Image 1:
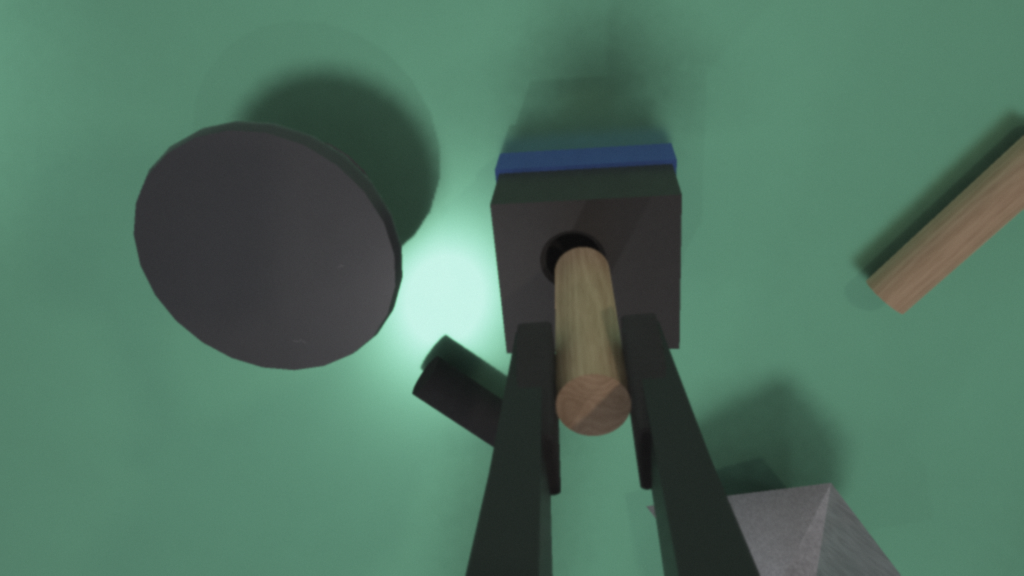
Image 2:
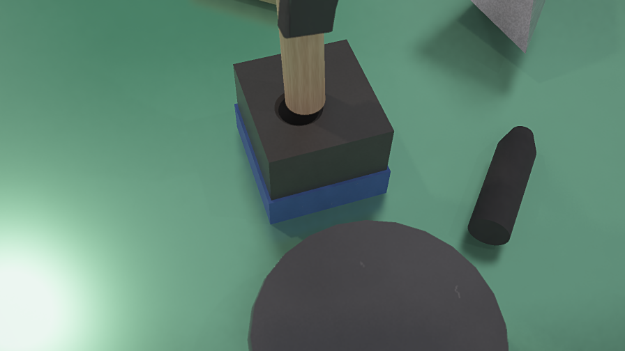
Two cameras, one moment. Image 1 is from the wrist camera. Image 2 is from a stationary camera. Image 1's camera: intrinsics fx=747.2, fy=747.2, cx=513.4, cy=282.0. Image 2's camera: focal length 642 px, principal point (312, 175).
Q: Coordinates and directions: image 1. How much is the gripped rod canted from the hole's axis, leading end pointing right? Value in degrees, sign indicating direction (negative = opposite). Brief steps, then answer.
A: Leading end at (582, 272)
50 mm back along its center line: (591, 383)
If it were straight, that would be at (581, 392)
The difference has a component of 10.2 px right
At about 5.3 px/mm, that's 10.2 / 5.3 = 1.9 mm
Its rear end leans asin(1.9 / 50) = 2° that way, so its leading end points left
Answer: -2
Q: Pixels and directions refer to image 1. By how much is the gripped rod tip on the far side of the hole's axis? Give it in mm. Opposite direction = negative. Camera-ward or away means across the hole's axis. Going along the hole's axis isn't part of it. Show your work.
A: Image 1: leading end at (582, 272), hole at (573, 260)
Image 2: leading end at (305, 99), hole at (298, 107)
Let g be the gap along the axis, d the offset away from image 1's camera, and s the offset to the right in image 1
s ≈ 2.3 mm
In image 1 it looks 2.8 mm out along the axis: 0.44 g + 0.9 d - 0.01 s = 2.8
In image 2 it looks 2.5 mm out along the axis: 0.66 g + 0.18 d + 0.73 s = 2.5
Solving: g = 0.4 mm, d = 2.9 mm
Answer: 2.9
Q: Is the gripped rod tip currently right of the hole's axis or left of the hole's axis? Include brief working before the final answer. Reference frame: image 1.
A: Leading end at (582, 272), hole at (573, 260)
Gap along the axis ≈ 0.5 mm
Pushed straight in, it lands at (582, 271)
Its miss has a component of 9.3 px right
Scale that way ≈ 4.03 px/mm
Offset = 9.3 / 4.03 = 2.3 mm
Answer: right
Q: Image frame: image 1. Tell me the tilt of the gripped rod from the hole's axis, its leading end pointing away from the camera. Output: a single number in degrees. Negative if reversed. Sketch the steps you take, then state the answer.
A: If it were straight, the gripped rod would be seen about 27° from end-on
It's seen about 25° from end-on
Its rear end leans 27 - 25 = 2° towards the camera, so its leading end points away from the camera
Answer: 2
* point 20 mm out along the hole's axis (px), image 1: (571, 300)
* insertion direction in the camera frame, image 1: [0.08, -0.47, 0.88]
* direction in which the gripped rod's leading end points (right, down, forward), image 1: [0.05, -0.43, 0.90]
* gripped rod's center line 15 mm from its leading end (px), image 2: (303, 67)
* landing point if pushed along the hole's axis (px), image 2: (305, 100)
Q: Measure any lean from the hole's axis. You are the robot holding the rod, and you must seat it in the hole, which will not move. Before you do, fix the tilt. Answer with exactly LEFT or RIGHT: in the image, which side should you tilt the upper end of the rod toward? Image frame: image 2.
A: RIGHT
